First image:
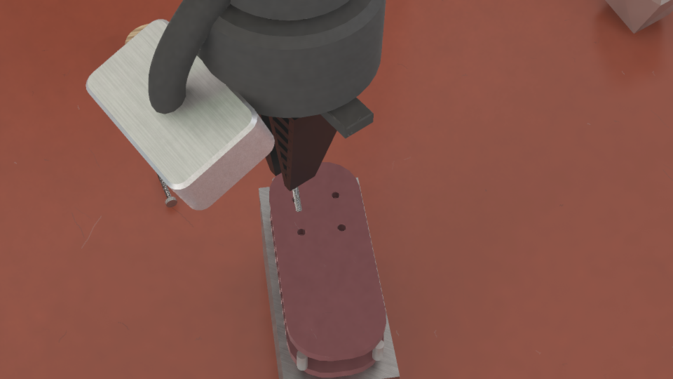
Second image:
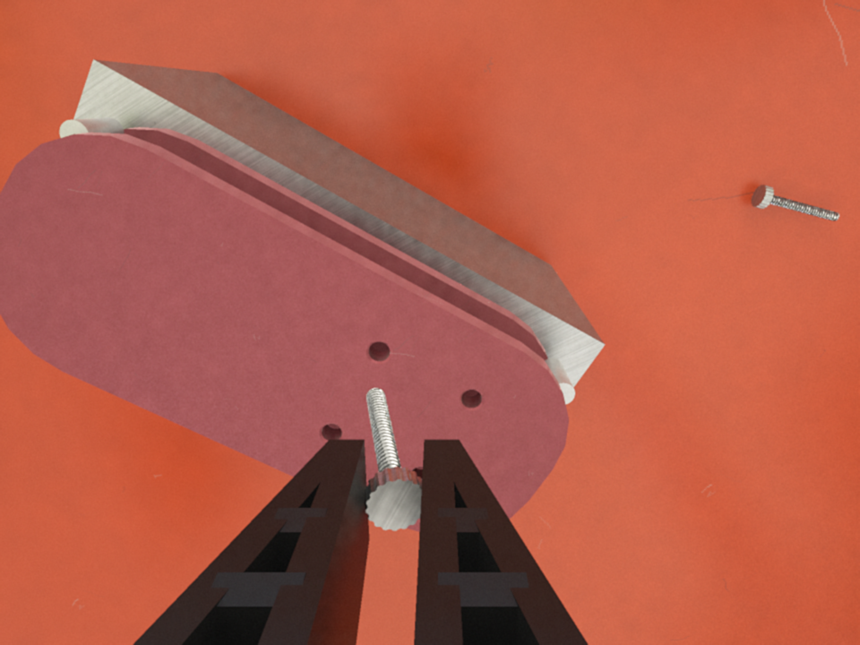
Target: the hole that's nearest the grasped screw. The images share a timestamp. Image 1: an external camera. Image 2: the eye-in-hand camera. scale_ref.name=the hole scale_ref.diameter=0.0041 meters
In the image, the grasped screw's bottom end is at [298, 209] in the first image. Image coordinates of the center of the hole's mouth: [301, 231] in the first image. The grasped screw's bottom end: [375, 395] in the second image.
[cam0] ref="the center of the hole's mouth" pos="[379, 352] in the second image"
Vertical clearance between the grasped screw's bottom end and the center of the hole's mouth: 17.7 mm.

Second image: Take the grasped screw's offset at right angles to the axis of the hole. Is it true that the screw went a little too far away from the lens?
No
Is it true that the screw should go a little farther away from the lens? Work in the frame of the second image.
Yes
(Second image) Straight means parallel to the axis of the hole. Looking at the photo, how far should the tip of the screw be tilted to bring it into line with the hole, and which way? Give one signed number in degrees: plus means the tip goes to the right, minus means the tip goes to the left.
10.6°
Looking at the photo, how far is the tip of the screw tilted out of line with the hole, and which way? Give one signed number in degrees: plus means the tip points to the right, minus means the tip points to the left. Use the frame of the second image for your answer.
-10.6°
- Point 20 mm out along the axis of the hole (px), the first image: [301, 208]
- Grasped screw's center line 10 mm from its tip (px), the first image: [296, 195]
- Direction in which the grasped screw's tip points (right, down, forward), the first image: [0.09, 0.71, 0.70]
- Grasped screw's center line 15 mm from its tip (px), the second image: [385, 448]
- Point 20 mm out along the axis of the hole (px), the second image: [367, 405]
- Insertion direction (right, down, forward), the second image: [0.00, -0.35, 0.93]
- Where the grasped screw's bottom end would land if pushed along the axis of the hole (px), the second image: [384, 350]
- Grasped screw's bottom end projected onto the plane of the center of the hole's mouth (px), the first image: [299, 230]
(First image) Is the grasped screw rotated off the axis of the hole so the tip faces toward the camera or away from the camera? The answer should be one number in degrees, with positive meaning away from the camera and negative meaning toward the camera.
-8.8
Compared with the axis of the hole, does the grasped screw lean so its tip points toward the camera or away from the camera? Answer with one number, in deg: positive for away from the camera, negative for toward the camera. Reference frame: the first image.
-8.8
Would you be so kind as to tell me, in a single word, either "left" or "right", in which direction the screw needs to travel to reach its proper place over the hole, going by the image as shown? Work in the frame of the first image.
right
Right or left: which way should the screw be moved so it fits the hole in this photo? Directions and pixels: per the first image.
right
